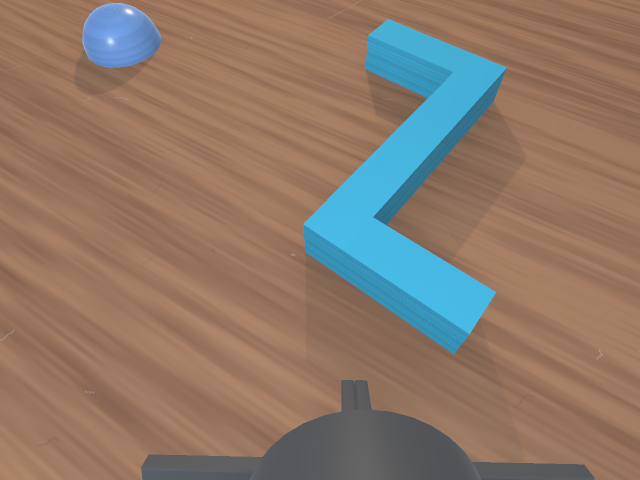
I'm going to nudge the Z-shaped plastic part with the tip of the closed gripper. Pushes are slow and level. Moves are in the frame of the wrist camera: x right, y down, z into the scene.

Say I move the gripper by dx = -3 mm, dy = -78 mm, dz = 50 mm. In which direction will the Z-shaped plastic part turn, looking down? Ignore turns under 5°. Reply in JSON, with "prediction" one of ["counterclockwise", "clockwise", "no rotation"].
{"prediction": "clockwise"}

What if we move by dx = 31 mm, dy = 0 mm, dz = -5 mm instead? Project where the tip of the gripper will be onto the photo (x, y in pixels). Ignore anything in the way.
(434, 399)

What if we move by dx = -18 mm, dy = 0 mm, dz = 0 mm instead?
(309, 394)

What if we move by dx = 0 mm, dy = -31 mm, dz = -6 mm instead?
(355, 319)
